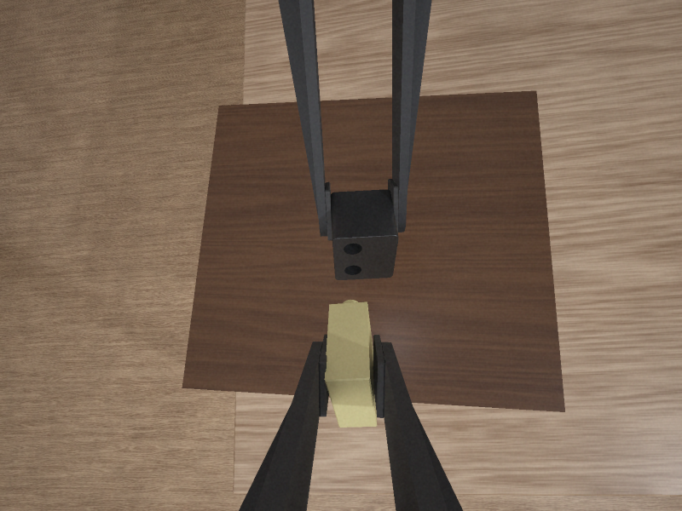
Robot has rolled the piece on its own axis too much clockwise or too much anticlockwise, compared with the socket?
anticlockwise

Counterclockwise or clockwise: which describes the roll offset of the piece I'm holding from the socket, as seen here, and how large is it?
Counterclockwise, 6°.

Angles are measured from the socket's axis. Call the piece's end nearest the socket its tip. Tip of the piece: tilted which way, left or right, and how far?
3° to the right

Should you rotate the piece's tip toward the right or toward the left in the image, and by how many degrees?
Toward the left, 3°

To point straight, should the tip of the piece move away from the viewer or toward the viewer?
toward

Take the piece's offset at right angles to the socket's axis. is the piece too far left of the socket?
yes

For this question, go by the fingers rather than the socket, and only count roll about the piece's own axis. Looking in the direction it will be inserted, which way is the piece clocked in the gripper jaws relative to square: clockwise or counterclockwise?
Counterclockwise

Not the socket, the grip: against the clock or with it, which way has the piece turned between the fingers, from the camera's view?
against

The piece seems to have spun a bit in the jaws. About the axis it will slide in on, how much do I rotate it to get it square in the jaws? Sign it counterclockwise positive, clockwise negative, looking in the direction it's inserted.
-6°
